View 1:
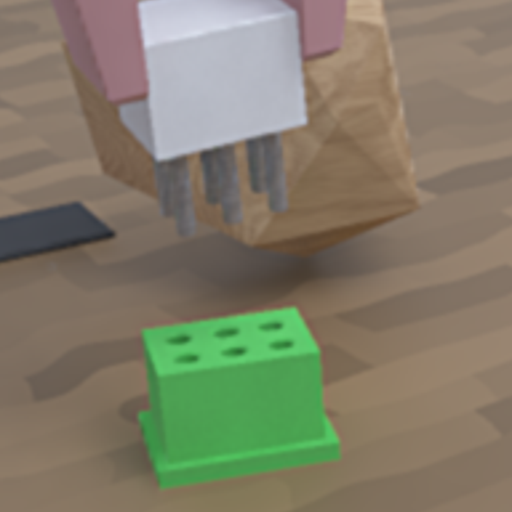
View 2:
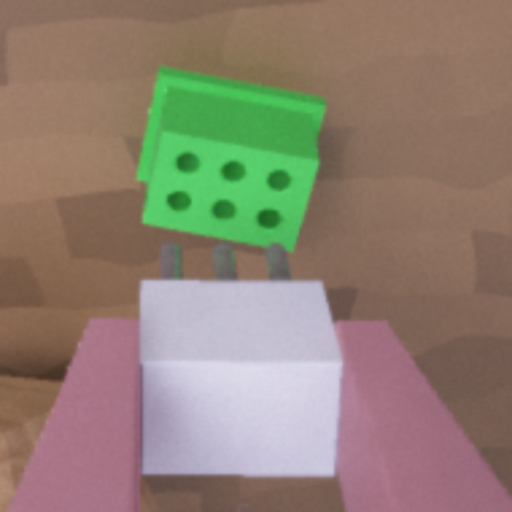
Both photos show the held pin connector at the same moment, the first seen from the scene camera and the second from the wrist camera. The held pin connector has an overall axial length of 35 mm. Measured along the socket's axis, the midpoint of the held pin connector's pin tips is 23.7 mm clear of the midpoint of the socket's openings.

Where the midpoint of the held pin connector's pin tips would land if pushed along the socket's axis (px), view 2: (223, 190)
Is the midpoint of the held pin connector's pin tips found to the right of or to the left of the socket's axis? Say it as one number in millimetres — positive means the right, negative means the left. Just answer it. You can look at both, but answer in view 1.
1
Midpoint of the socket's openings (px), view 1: (229, 340)
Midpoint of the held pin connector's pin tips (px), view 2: (222, 274)
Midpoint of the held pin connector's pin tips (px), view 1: (224, 210)
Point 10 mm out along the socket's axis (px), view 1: (224, 287)
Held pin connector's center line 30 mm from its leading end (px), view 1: (203, 39)
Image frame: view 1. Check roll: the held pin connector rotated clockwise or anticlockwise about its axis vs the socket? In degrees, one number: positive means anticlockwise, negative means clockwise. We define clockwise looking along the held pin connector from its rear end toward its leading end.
10
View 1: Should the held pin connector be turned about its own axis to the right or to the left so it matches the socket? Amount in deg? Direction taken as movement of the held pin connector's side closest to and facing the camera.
Left, 10°
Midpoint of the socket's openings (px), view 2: (228, 192)
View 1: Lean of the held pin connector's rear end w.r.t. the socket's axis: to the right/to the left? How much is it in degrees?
Left, 2°
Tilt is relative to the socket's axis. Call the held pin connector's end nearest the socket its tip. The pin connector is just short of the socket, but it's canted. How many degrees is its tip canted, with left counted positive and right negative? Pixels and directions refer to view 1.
-2°
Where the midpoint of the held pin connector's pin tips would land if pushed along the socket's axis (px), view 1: (235, 340)
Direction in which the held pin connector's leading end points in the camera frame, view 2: [0.02, -0.32, 0.95]
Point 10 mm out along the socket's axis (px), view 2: (228, 225)
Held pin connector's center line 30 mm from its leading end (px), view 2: (236, 396)
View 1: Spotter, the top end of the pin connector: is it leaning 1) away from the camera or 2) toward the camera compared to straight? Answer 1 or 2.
2
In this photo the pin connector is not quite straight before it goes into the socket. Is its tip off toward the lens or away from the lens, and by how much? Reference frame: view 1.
Away from the lens, 7°
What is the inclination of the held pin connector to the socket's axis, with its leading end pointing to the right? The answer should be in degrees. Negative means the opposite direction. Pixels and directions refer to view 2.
-4
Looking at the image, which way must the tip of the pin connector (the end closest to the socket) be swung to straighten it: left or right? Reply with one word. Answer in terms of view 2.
right
